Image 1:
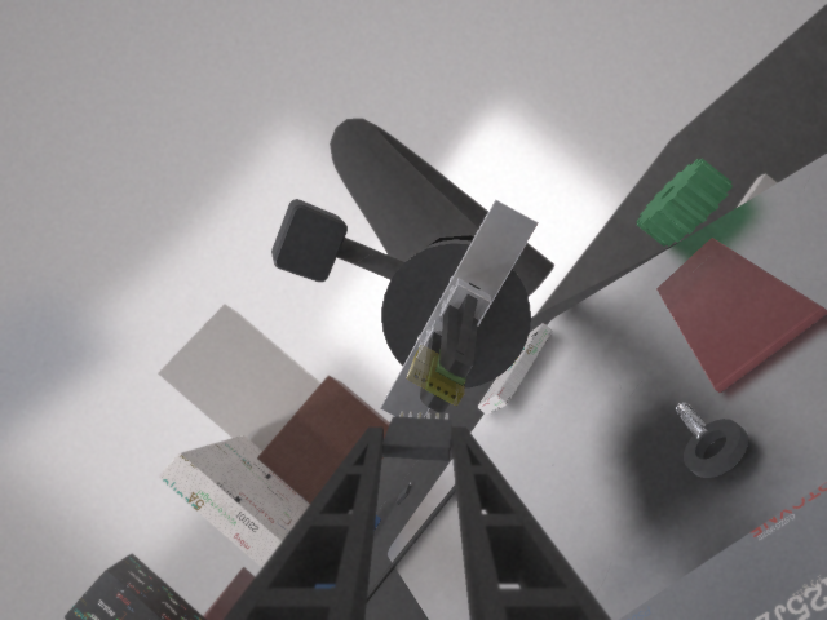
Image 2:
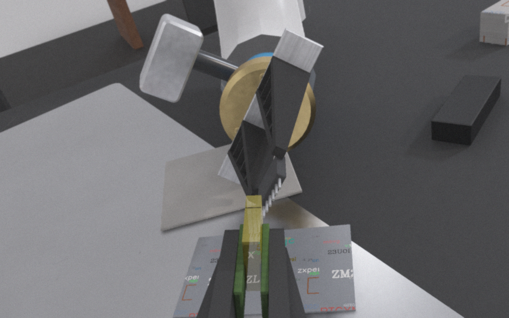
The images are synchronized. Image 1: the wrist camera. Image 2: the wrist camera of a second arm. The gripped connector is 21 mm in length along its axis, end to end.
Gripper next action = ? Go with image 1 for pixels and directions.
Turn the gripped connector 28 degrees clockwise, as seen from its rear end. Move the gripped connector 0.001 m to the right and 0.005 m toward the viewer. Then guide it straight in.
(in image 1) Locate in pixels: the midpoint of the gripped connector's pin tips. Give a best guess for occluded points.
[424, 413]
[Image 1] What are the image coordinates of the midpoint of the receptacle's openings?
[435, 387]
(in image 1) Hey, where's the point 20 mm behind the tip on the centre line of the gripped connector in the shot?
[416, 449]
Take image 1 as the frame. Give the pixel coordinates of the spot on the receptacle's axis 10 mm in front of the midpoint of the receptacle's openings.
[432, 400]
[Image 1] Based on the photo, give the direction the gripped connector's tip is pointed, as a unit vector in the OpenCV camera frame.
[0.11, -0.22, 0.97]
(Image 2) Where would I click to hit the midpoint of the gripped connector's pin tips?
[271, 202]
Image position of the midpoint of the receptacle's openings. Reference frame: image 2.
[255, 217]
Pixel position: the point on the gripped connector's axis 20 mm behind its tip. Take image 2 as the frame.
[271, 173]
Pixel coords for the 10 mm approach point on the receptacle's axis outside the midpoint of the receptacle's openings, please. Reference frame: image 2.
[256, 200]
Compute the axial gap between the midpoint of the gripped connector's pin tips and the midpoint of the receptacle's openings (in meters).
0.009 m
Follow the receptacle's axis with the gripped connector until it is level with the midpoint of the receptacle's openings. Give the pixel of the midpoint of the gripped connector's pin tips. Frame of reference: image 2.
[271, 217]
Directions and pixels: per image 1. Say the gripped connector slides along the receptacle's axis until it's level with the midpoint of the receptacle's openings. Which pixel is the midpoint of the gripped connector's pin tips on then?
[427, 401]
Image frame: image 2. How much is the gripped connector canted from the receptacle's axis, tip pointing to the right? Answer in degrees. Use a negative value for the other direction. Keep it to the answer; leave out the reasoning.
0
